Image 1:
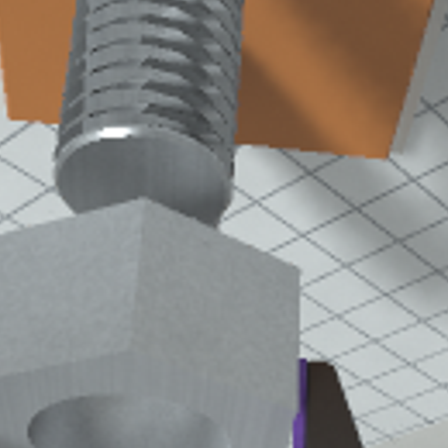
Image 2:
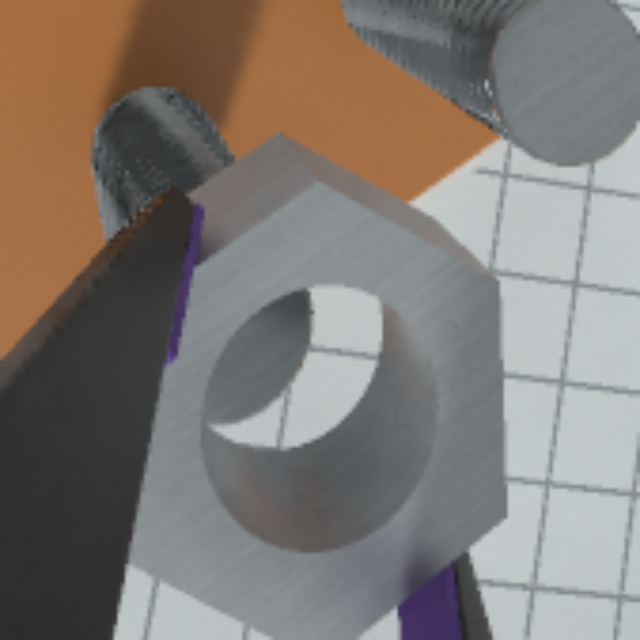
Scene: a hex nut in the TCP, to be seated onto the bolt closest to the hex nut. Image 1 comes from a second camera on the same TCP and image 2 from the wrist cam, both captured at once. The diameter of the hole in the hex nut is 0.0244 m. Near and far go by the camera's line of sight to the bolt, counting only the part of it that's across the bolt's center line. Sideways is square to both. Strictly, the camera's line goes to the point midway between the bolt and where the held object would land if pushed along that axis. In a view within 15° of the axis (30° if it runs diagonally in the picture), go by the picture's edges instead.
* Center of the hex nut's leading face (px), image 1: [143, 301]
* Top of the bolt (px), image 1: [142, 191]
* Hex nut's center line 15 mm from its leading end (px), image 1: [133, 403]
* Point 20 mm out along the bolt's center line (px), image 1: [129, 320]
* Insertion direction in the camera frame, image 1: [0.00, -0.88, 0.47]
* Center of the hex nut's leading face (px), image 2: [280, 333]
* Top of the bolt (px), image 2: [223, 327]
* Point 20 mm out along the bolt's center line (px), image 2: [252, 401]
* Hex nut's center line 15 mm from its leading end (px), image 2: [309, 392]
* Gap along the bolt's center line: 13.3 mm
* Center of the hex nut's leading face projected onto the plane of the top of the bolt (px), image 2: [258, 290]
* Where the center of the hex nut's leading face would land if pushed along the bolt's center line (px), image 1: [151, 219]
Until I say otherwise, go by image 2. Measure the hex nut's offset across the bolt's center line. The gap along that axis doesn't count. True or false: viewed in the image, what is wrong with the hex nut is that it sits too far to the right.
True
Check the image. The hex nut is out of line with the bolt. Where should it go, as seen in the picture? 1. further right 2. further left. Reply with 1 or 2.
2
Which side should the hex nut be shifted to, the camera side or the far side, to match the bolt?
The far side, 1.7 mm.
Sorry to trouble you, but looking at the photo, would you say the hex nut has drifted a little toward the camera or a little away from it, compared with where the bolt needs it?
toward
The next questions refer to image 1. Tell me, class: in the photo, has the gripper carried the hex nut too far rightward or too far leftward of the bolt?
It has carried it too far rightward.
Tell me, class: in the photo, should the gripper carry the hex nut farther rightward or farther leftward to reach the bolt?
It should carry it farther leftward.
